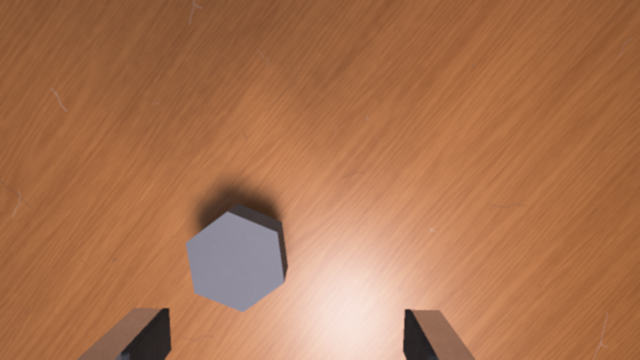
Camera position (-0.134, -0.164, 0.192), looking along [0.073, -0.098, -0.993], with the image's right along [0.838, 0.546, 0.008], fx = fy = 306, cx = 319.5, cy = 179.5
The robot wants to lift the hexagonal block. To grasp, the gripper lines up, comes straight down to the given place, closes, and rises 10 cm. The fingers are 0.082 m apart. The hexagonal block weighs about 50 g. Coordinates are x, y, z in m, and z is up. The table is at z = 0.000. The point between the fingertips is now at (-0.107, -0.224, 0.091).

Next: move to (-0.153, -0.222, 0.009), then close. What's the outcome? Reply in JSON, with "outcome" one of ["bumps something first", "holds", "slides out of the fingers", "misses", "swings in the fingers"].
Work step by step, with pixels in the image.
Open fingertips: (171, 205) and (306, 206)
Their height above the table: 0.009 m
Way in: clear.
The fingers overlap it by 0.014 m from their tips.
They meet a corner or a slope.
That's too steep for friction to hold.
Answer: {"outcome": "slides out of the fingers"}
